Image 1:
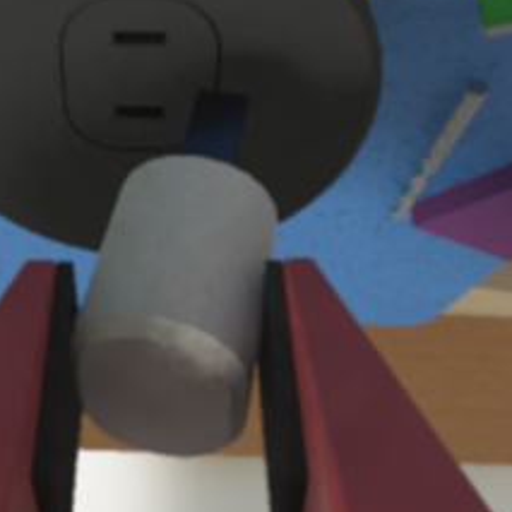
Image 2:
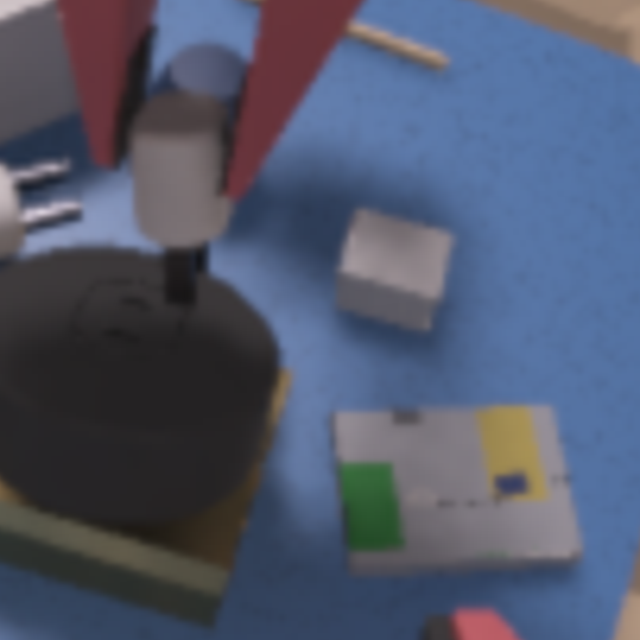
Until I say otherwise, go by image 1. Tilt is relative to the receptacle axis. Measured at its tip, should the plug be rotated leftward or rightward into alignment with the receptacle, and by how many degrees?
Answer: Leftward, 12°
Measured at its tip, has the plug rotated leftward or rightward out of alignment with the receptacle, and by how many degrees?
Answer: Rightward, 12°
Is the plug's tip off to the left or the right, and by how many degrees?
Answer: The right, 12°
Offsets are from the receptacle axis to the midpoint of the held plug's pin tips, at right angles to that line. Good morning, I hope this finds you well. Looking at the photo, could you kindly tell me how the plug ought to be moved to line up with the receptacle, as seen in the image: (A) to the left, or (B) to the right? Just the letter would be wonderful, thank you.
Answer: A
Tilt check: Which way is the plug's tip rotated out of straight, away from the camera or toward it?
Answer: The tip is rotated 2° toward the camera.
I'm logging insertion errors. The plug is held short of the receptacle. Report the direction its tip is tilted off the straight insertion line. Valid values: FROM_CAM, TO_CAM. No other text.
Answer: TO_CAM
